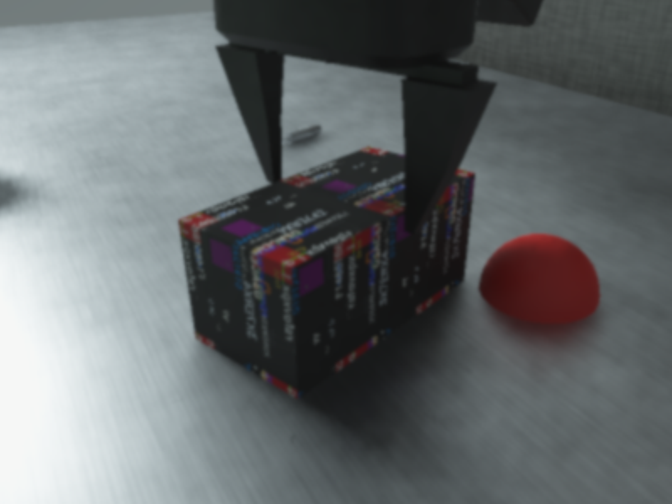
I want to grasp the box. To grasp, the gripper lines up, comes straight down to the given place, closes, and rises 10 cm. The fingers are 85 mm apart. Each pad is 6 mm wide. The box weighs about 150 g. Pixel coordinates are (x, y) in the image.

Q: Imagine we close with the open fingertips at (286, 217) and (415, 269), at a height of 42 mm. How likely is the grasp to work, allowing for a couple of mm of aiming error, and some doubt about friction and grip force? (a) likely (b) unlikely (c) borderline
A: c
